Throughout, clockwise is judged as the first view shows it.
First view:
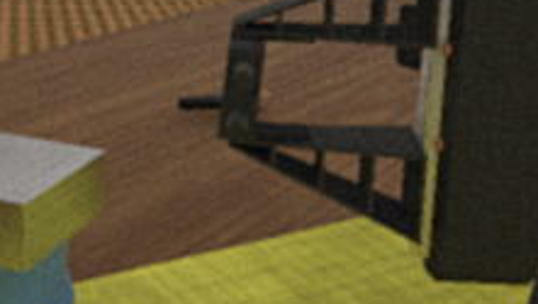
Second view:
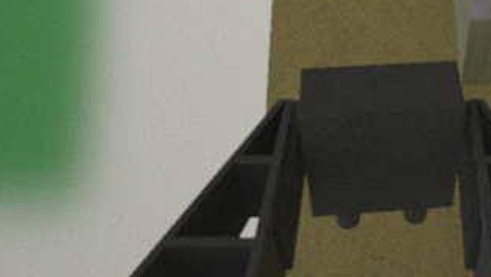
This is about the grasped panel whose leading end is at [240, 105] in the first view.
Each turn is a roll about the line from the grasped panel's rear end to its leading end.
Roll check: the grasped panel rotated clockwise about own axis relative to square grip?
yes
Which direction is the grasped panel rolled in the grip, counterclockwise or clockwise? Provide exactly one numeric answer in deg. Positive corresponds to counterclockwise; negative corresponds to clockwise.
-5
